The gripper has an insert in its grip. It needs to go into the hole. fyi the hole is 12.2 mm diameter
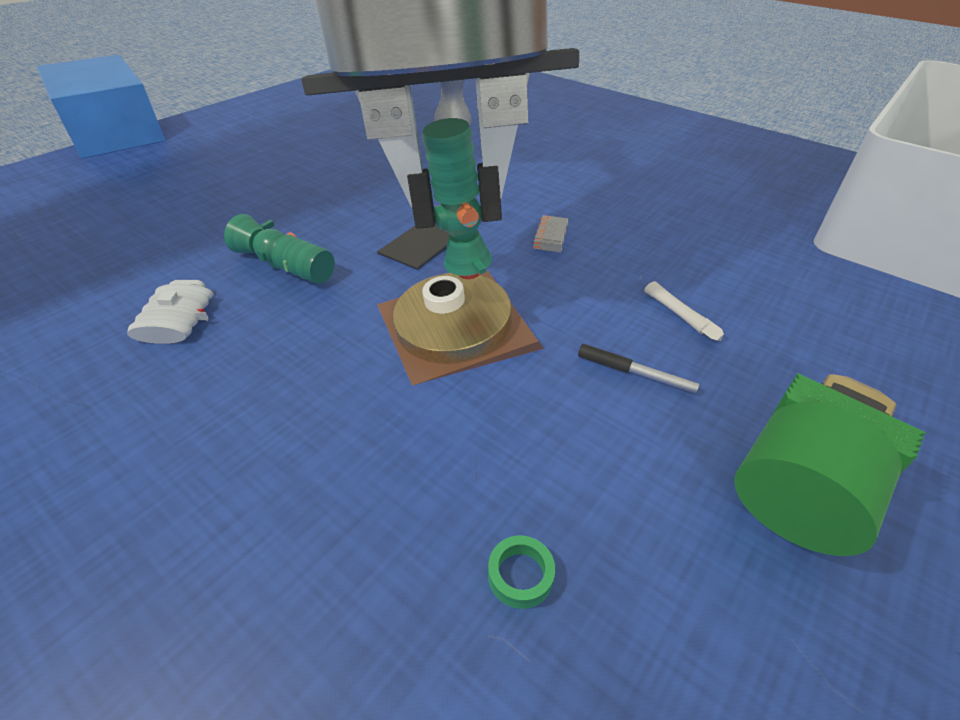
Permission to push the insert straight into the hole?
Not yet. Swing the insert's back end 2 deg right, pivoting on its tip. Move the insert 14 mm left. Then push it straight in.

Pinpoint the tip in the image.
(469, 271)

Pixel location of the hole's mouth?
(442, 288)

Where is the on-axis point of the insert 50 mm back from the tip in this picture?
(452, 169)

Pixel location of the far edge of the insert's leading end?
(468, 264)

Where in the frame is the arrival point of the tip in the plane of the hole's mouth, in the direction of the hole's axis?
(471, 284)
